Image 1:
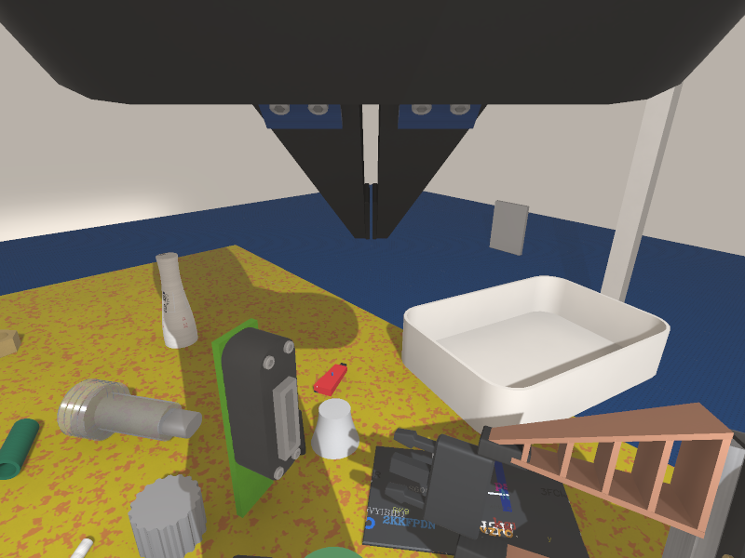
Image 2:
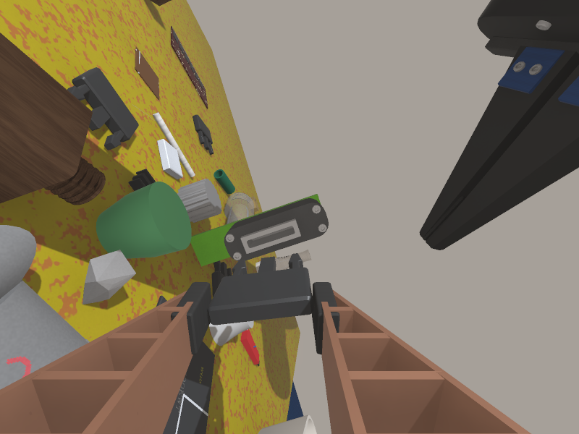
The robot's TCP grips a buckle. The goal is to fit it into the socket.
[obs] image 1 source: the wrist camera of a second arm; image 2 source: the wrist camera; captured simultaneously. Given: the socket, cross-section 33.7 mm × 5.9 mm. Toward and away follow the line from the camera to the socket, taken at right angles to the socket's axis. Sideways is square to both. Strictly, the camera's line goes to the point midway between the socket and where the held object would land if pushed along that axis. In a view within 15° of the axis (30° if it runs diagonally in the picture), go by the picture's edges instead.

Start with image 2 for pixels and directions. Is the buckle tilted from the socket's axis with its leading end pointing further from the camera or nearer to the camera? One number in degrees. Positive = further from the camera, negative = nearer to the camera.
-3.8
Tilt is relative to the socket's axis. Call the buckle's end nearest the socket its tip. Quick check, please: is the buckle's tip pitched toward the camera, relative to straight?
Yes
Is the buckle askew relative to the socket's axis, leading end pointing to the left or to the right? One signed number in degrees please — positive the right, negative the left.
0.7
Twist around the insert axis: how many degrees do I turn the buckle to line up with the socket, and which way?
11.1°, counterclockwise
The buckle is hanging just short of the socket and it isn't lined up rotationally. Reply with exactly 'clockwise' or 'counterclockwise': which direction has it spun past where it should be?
clockwise
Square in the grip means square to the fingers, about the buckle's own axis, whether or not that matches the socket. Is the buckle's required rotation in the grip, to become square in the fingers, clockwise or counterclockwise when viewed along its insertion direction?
Clockwise
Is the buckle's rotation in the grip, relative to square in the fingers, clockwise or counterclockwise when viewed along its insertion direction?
Counterclockwise
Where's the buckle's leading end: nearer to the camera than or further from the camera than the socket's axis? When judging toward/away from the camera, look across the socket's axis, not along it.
nearer
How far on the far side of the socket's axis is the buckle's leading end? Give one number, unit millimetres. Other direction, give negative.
-4.8
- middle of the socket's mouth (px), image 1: (290, 420)
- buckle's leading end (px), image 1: (391, 461)
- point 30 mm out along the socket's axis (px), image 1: (346, 441)
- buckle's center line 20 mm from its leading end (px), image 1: (438, 478)
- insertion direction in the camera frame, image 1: [-0.90, -0.18, 0.40]
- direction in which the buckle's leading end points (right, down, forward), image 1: [-0.92, -0.20, 0.34]
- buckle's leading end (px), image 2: (268, 261)
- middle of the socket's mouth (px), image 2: (270, 237)
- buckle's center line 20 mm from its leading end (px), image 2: (265, 282)
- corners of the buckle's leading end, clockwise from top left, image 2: (238, 260), (298, 253), (299, 261), (240, 268)
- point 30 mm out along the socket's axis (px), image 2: (268, 252)
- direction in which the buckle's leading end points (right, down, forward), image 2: [0.00, -0.28, 0.96]
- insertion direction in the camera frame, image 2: [-0.02, -0.22, 0.97]
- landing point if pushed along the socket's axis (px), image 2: (273, 230)
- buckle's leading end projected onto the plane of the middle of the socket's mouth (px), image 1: (285, 420)
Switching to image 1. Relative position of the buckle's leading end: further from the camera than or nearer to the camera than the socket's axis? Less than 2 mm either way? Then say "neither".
nearer
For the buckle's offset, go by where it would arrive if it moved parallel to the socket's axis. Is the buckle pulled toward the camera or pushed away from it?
pulled
